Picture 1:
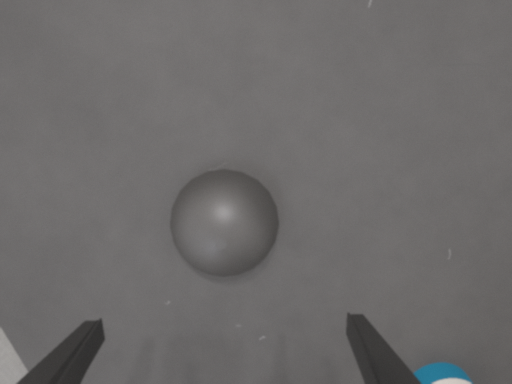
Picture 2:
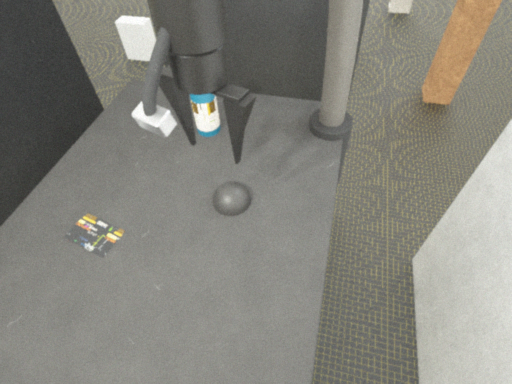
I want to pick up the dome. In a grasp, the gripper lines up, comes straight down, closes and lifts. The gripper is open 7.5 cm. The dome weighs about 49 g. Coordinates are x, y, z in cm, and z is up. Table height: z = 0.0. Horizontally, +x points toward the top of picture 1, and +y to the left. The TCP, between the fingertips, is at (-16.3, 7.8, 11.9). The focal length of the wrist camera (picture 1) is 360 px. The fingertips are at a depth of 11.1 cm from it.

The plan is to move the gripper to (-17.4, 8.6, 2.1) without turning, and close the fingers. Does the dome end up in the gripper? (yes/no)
no

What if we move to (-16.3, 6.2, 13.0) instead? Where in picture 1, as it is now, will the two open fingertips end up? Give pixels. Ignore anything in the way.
(147, 353) and (414, 346)

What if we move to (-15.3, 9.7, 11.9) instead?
(37, 300) and (286, 294)

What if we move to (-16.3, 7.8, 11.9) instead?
(104, 328) and (346, 322)
